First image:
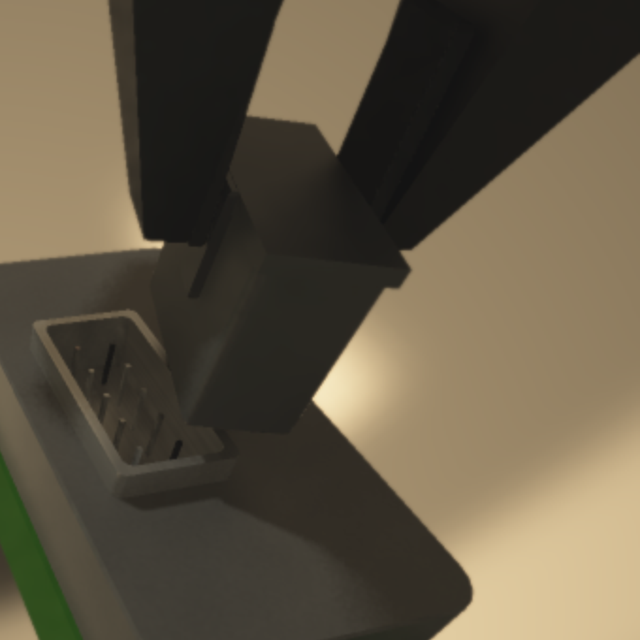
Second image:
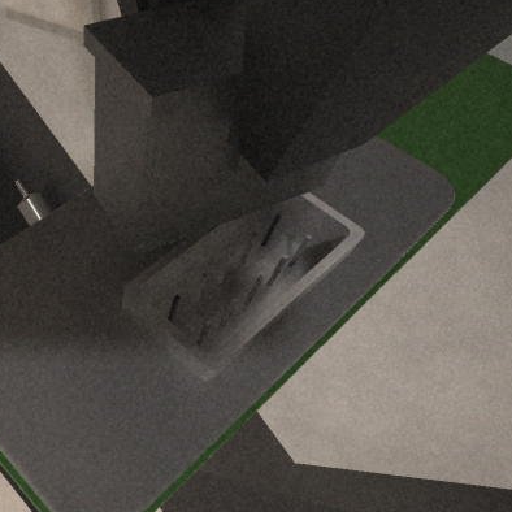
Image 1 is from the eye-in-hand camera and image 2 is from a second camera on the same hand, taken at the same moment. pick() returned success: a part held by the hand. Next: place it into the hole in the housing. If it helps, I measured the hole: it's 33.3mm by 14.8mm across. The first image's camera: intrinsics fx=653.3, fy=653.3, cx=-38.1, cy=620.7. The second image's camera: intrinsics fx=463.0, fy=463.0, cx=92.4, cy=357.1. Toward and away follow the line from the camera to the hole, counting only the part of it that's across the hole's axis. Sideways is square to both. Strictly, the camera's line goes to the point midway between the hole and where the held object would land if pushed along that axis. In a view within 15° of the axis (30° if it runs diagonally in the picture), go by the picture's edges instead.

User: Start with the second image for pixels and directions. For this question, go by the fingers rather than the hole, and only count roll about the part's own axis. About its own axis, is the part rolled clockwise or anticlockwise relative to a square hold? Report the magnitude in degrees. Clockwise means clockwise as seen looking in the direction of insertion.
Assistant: clockwise, 0.1°

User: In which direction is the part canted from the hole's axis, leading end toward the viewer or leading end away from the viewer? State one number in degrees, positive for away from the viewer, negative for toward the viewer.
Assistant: -3.6

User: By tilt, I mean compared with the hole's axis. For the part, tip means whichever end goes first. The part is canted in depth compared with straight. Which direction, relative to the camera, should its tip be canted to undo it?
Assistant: Away from the camera

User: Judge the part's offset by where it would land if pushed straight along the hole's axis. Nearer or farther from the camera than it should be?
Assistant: farther

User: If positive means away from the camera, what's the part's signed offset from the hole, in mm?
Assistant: +6.4 mm

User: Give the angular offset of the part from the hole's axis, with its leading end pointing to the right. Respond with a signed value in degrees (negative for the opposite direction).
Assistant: 1.8

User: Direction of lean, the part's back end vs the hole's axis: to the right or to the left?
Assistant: left

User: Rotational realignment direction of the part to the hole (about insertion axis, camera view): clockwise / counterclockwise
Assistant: counterclockwise

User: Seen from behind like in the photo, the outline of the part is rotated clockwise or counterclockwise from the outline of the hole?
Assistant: clockwise
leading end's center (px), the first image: [213, 352]
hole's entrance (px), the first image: [128, 383]
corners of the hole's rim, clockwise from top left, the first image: [43, 325], [129, 315], [228, 450], [126, 467]
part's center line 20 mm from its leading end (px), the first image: [285, 199]
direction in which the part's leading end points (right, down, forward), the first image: [-0.10, 0.54, 0.83]
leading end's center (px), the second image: [210, 188]
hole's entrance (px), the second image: [248, 259]
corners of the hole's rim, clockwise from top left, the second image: [135, 289], [278, 179], [353, 231], [212, 358]
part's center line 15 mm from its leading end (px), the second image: [237, 87]
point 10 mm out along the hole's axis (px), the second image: [272, 210]
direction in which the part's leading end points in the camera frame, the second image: [-0.01, 0.51, 0.86]
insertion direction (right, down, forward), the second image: [-0.01, 0.45, 0.89]
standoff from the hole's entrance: 4.7 mm
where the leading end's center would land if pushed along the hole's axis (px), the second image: [203, 211]
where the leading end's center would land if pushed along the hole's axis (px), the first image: [202, 381]

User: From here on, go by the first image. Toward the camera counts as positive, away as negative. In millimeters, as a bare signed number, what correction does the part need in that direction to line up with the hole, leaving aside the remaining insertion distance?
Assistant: 4.8
